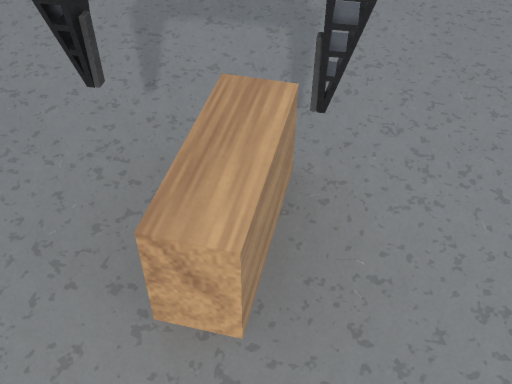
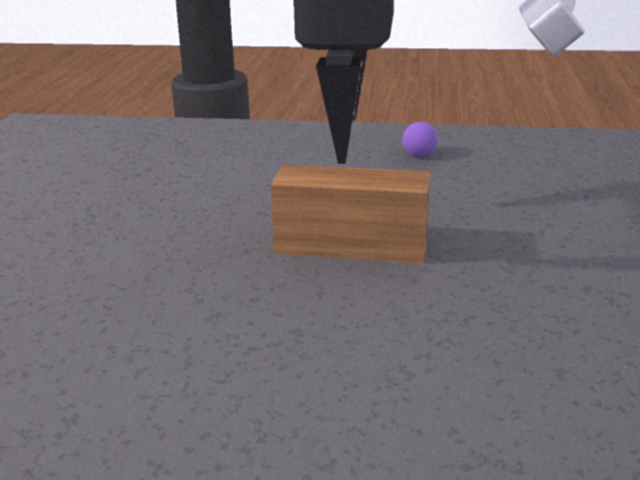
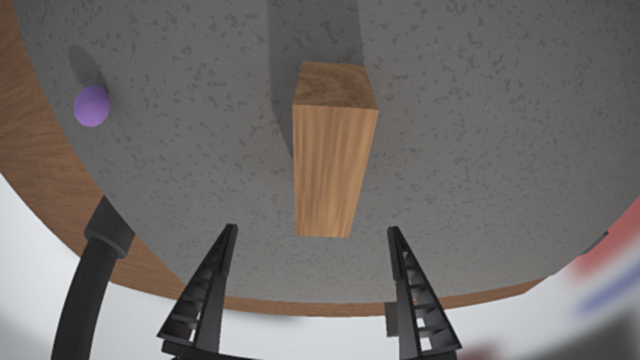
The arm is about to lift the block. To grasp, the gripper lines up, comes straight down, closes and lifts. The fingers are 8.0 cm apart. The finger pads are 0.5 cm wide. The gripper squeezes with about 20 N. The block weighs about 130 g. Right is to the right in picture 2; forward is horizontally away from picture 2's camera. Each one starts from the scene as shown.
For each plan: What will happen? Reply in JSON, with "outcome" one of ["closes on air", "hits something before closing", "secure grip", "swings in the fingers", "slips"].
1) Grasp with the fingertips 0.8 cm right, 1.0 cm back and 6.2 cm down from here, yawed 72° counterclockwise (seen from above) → {"outcome": "hits something before closing"}
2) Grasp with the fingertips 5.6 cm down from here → {"outcome": "secure grip"}
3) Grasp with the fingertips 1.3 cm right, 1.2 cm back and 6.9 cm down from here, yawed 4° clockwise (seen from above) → {"outcome": "secure grip"}
